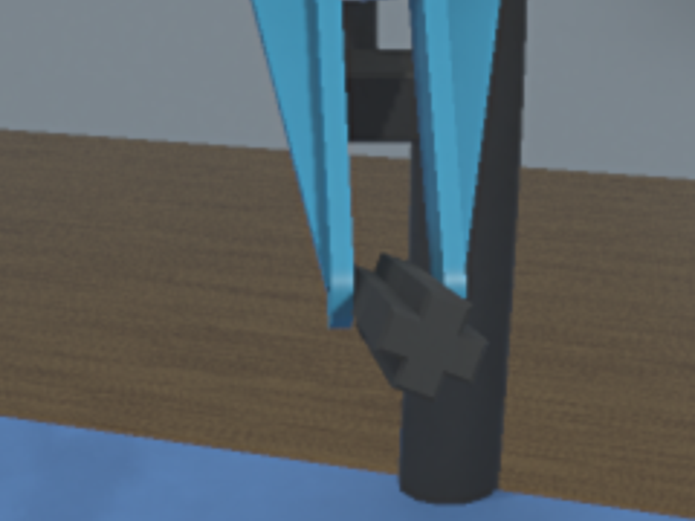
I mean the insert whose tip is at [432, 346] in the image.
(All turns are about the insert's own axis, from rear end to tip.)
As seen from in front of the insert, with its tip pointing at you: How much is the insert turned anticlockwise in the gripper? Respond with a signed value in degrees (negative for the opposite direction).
-21

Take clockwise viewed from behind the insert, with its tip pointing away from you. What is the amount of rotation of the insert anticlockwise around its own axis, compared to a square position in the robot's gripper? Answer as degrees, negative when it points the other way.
21

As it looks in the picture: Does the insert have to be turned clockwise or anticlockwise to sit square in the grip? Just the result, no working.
Anticlockwise
